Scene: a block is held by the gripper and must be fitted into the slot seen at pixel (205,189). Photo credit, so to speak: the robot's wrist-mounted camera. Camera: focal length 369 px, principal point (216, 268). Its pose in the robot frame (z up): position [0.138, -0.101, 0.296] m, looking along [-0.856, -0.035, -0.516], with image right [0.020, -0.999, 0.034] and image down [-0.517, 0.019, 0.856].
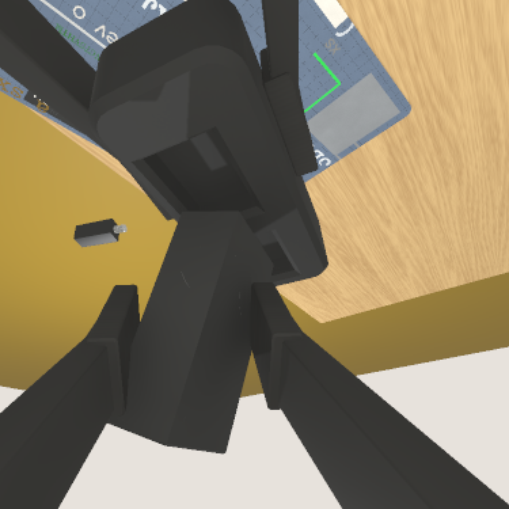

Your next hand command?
Swing the block's back end 19° to the right and 7° toward the viewer, pivoting on its leading end. Shift the block 7 mm to the left and 18 mm toward the viewer. Then push it straight in.
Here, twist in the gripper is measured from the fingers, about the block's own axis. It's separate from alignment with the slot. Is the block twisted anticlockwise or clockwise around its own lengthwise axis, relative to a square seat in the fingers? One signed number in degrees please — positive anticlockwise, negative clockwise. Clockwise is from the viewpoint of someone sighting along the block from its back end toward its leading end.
29
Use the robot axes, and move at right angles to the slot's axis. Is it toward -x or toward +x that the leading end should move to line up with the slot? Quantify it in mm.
17 mm +x
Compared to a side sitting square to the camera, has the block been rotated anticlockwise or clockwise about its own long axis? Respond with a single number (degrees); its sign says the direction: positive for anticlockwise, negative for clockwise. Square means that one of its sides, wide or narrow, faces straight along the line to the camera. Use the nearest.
32
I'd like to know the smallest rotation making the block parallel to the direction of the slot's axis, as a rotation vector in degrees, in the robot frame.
[19, 8, 1]
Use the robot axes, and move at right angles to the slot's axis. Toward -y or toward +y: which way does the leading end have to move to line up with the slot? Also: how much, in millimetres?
8 mm +y
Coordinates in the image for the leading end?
(231, 238)
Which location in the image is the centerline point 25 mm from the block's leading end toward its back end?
(208, 312)
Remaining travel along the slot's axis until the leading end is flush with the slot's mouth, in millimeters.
5 mm
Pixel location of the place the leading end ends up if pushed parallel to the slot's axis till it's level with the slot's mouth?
(230, 226)
